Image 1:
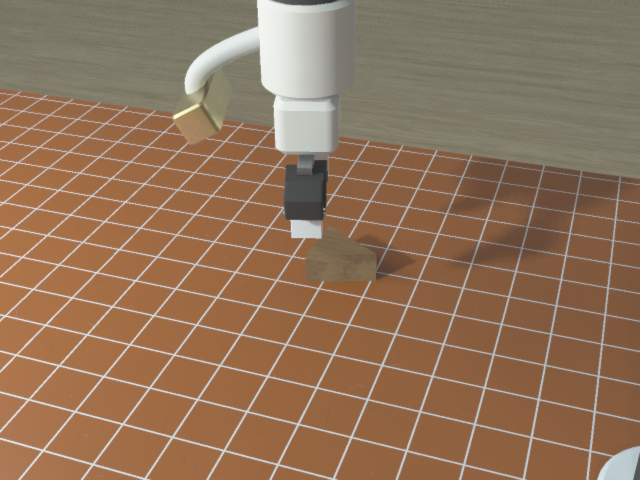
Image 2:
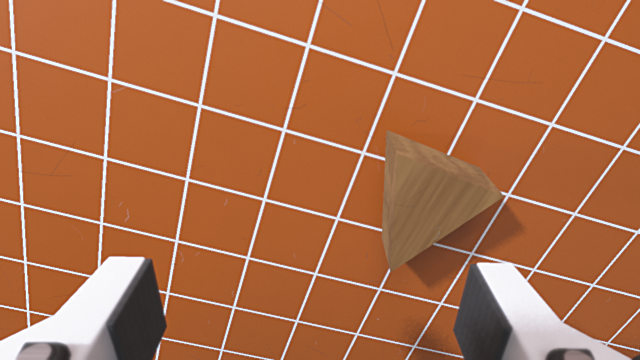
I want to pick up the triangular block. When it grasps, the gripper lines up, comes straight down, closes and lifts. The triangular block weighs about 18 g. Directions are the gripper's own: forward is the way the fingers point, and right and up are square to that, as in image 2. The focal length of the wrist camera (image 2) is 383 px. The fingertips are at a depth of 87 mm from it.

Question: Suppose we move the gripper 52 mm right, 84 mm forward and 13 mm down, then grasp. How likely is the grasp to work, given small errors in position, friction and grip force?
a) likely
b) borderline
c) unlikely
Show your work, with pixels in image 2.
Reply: Open fingertips: [355, 177] and [509, 180]
Their height above the table: 6 mm
Way in: clear.
The fingers overlap it by 20 mm from their tips.
Width at the pads: 42 mm
Once gripped, the pads press on it head-on.
Weight: about 18 g
Center of mass: [422, 194], 8 mm horizontally from the middle of where it's gripped
The pads can hold that.
Answer: a
